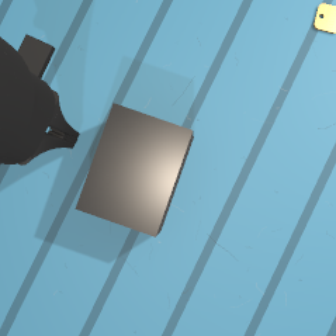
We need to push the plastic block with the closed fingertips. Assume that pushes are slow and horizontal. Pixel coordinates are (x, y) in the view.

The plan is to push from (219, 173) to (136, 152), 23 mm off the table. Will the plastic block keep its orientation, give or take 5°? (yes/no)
no
